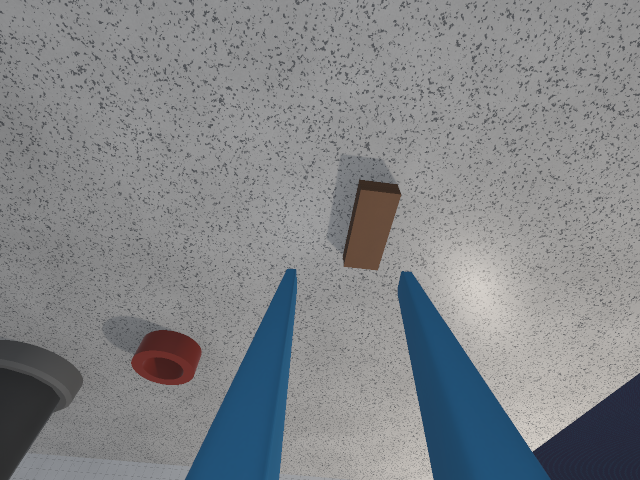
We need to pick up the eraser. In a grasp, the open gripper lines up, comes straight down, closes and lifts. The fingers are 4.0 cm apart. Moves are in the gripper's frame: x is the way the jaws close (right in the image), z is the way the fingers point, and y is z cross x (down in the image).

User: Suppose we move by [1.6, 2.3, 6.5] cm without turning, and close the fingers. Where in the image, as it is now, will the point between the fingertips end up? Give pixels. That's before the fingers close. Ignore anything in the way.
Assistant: [367, 231]

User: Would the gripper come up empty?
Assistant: No.

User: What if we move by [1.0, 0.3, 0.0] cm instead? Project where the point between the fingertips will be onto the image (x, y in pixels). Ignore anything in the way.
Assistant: [372, 285]

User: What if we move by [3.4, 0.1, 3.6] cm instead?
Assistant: [415, 230]

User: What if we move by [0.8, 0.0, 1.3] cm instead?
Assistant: [364, 258]

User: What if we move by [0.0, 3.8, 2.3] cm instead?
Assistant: [341, 300]
